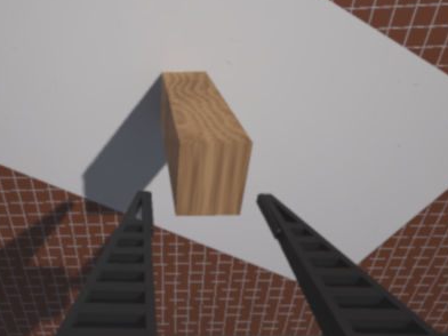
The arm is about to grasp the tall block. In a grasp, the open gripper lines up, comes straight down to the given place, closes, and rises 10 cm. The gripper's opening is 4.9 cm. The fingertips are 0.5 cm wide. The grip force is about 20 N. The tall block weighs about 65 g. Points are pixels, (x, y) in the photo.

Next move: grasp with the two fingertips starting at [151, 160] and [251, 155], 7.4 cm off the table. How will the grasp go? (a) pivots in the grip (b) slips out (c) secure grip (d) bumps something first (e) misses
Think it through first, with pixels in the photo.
Way in: clear.
The fingers overlap it by 2.1 cm from their tips.
Width at the pads: 2.9 cm
Once gripped, the pads press on it head-on.
Weight: about 65 g
Center of mass: [193, 130], 0.2 cm horizontally from the middle of where it's gripped
The pads can hold that.
Answer: c
